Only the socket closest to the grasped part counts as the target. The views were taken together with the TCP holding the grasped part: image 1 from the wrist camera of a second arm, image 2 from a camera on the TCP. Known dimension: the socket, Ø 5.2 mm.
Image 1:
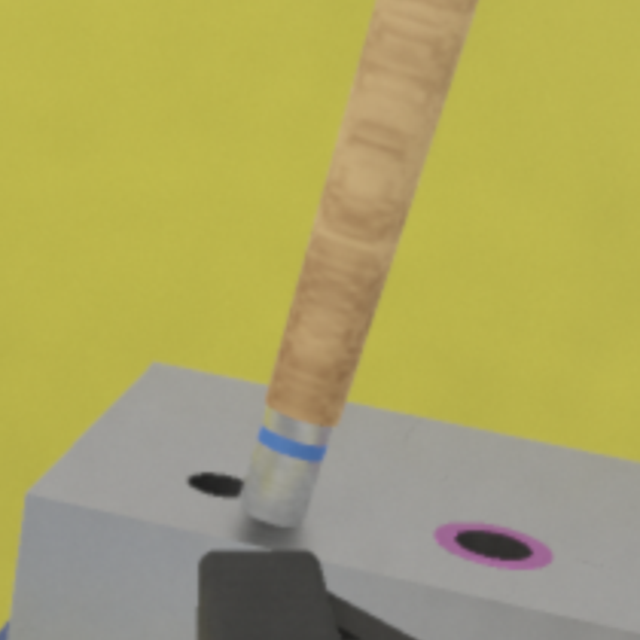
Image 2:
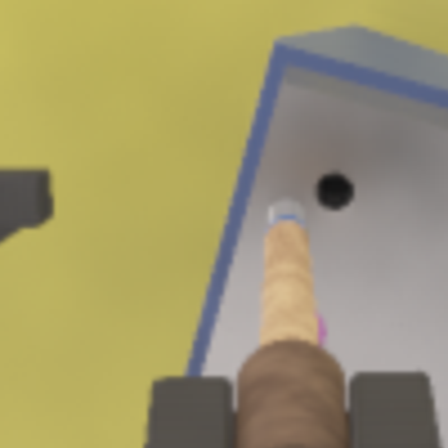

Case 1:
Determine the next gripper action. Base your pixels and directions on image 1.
Swing the grasped part's tail end 8° to the left and 5° toward the viewer, pivoting on its tip. Shift the grasped part 4.0 mm to the left and 6.0 mm away from the viewer. Then guide it straight in.
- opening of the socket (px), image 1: (220, 485)
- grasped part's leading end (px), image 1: (270, 514)
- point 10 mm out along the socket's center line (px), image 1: (238, 359)
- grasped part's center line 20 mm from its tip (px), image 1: (349, 255)
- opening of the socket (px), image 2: (334, 191)
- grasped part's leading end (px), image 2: (286, 215)
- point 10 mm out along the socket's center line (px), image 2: (332, 211)
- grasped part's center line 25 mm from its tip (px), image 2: (288, 301)
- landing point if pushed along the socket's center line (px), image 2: (286, 214)
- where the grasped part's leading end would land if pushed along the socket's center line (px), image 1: (269, 521)
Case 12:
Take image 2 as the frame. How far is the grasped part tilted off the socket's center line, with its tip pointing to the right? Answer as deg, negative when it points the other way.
-5
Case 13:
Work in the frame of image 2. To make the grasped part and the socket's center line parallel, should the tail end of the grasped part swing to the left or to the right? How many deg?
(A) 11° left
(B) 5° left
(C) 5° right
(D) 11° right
B
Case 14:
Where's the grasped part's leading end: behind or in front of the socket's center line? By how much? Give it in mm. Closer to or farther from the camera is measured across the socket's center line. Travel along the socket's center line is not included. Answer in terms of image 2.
behind, 4.1 mm
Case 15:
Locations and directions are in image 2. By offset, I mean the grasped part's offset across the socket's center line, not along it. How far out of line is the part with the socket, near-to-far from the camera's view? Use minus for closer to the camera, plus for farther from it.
+4.1 mm
